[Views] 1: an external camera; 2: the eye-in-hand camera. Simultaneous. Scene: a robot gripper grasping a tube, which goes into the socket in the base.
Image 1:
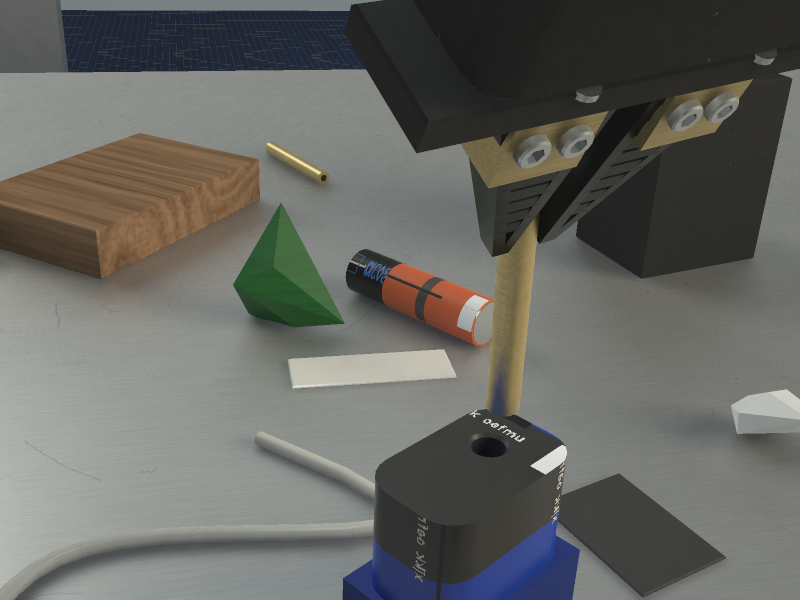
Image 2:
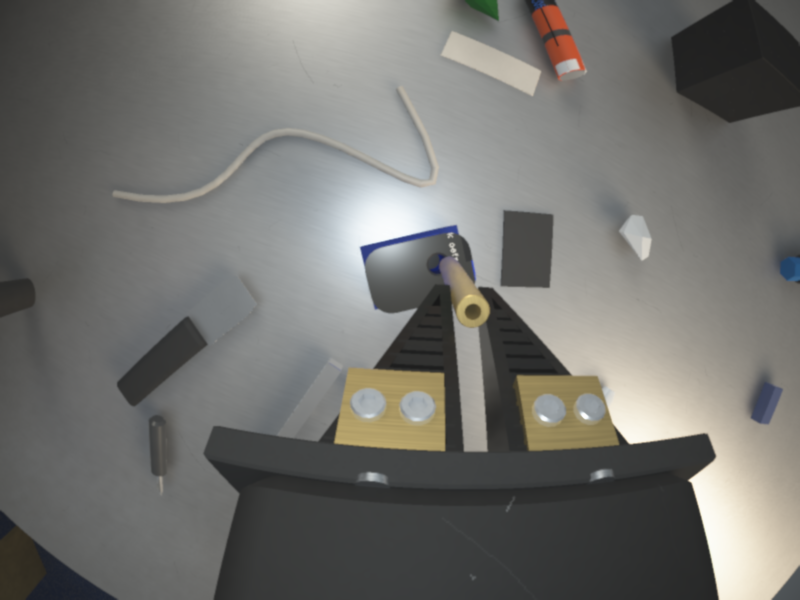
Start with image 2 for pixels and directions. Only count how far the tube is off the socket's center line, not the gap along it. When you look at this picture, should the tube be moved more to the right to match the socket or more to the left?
left
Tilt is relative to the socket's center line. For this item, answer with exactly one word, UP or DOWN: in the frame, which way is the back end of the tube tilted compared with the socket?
DOWN
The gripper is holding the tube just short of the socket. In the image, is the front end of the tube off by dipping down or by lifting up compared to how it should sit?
up
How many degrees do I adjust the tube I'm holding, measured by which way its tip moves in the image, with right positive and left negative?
-4°
